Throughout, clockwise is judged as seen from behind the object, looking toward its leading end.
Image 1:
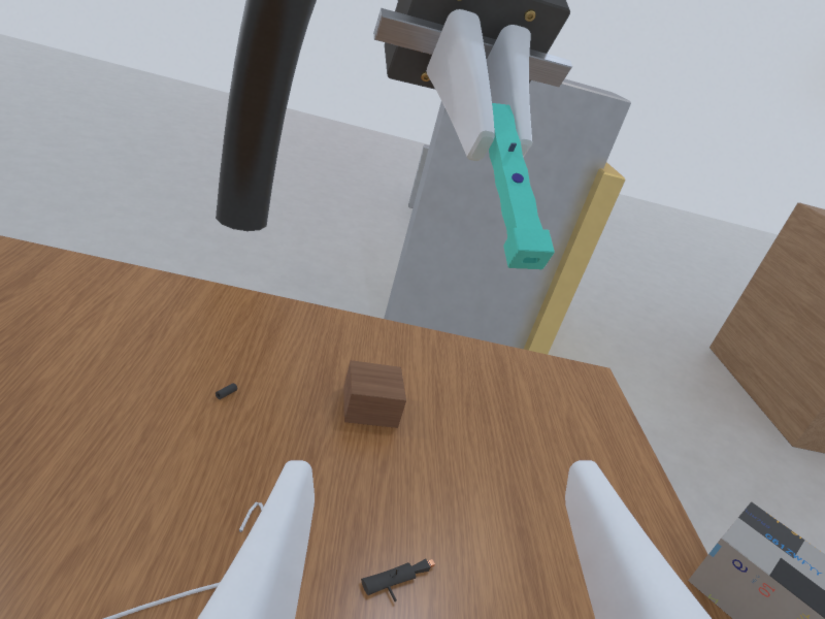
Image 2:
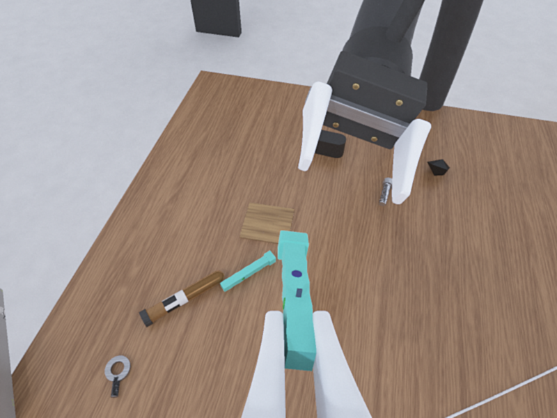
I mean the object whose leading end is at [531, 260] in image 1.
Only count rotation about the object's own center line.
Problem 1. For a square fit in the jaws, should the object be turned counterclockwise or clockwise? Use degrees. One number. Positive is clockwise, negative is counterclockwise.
-8
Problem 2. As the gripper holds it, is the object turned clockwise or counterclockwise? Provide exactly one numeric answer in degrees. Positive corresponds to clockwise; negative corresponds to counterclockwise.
8
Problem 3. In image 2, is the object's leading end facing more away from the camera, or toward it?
Away
